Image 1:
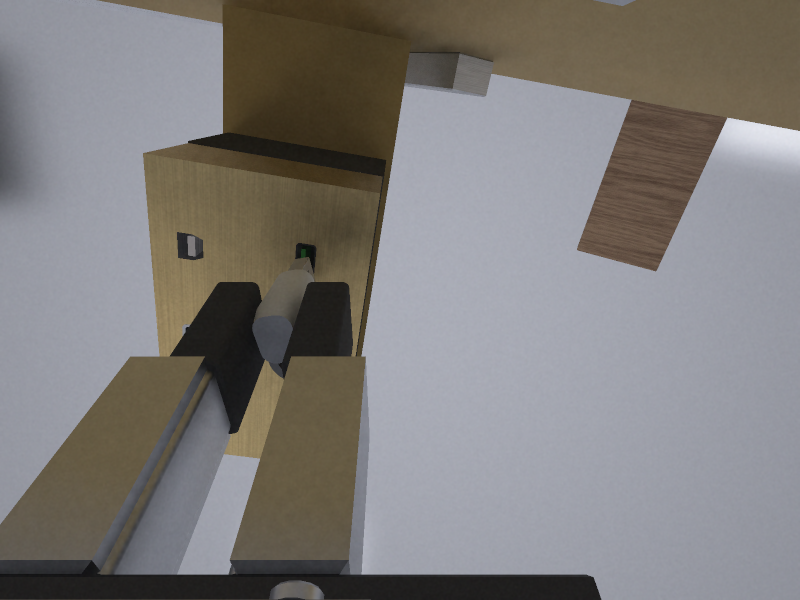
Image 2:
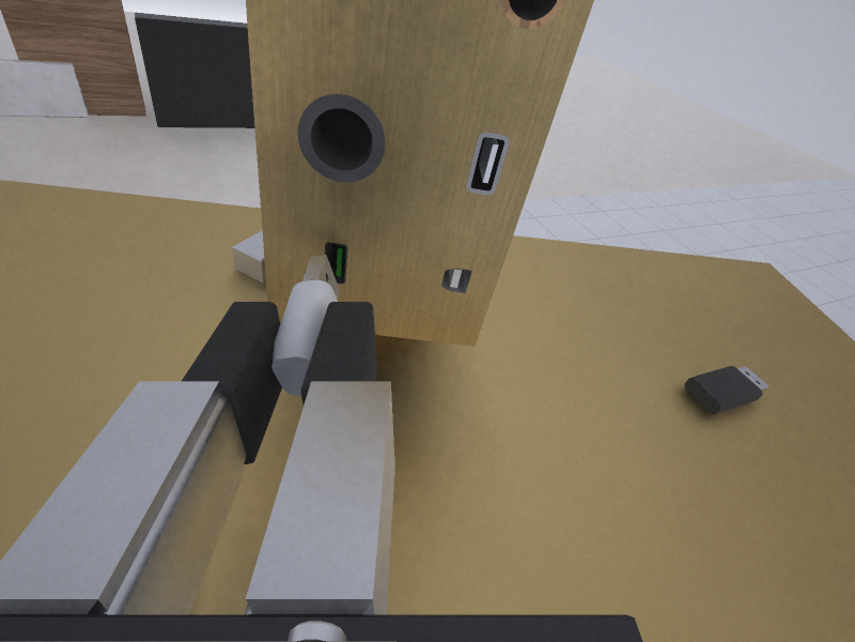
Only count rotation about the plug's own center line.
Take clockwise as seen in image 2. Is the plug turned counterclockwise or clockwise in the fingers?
counterclockwise

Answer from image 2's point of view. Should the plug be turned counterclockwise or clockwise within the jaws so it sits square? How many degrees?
10 degrees clockwise

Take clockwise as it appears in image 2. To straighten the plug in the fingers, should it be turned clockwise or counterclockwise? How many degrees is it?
10 degrees clockwise

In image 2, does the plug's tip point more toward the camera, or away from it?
away

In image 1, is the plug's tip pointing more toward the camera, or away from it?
away
